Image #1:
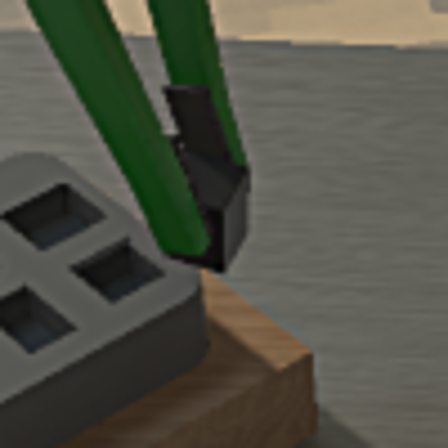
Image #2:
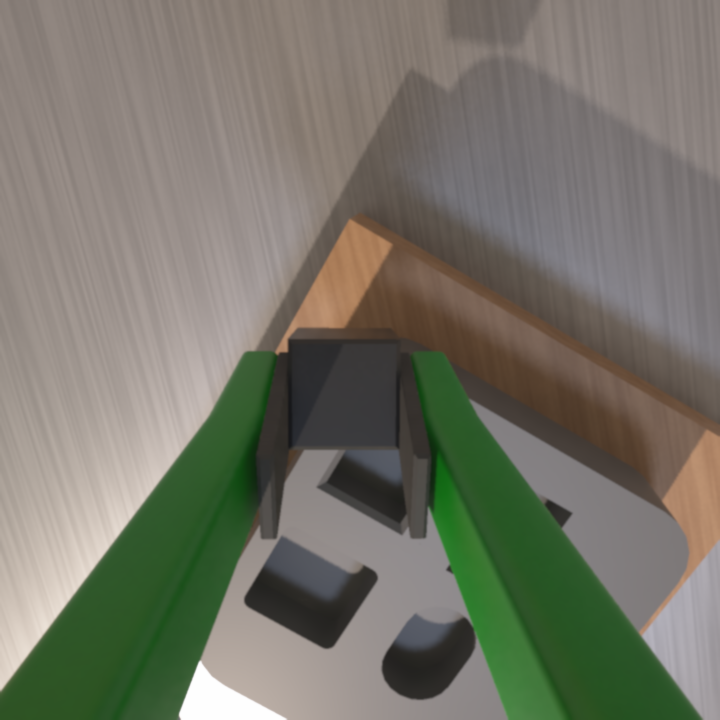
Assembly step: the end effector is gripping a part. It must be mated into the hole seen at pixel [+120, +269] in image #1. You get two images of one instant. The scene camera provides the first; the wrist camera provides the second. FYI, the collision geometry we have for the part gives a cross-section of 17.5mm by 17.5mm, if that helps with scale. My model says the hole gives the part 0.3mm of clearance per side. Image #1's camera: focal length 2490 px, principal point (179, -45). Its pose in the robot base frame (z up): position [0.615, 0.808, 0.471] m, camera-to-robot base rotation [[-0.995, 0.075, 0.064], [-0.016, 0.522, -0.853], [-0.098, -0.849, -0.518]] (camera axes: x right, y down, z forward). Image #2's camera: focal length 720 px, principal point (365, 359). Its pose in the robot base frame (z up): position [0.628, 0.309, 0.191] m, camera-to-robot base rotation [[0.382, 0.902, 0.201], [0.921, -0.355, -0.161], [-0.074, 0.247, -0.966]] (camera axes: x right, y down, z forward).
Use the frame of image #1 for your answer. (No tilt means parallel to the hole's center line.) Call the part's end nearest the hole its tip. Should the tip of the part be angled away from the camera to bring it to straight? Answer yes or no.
no
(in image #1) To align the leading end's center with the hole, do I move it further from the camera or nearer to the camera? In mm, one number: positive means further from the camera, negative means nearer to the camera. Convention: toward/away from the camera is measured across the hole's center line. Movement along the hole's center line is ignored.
4.4
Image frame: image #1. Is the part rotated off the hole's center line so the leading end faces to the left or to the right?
left
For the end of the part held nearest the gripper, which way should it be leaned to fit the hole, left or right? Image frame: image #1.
left
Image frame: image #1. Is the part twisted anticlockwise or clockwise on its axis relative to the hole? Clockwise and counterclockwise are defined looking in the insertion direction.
anticlockwise
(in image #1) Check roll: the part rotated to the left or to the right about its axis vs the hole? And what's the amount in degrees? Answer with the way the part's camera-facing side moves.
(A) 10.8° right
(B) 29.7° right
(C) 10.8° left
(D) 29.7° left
B
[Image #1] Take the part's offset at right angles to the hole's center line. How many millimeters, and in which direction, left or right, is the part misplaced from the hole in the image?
23.9 mm, right
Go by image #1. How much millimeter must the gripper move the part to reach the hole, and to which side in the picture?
23.9 mm to the left
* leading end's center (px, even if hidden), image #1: (206, 245)
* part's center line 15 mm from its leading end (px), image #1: (206, 206)
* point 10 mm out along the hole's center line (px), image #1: (116, 240)
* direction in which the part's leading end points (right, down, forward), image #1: [0.02, 0.77, 0.64]
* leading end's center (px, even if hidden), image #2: (344, 373)
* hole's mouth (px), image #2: (384, 472)
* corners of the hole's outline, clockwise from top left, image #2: (368, 414), (445, 458), (399, 527), (325, 485)
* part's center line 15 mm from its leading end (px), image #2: (344, 385)
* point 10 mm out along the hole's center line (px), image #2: (381, 492)
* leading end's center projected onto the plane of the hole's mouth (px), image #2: (348, 363)
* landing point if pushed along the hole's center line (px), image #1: (209, 267)
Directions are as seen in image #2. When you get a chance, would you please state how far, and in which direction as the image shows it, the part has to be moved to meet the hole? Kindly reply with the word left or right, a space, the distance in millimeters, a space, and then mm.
right 12.0 mm
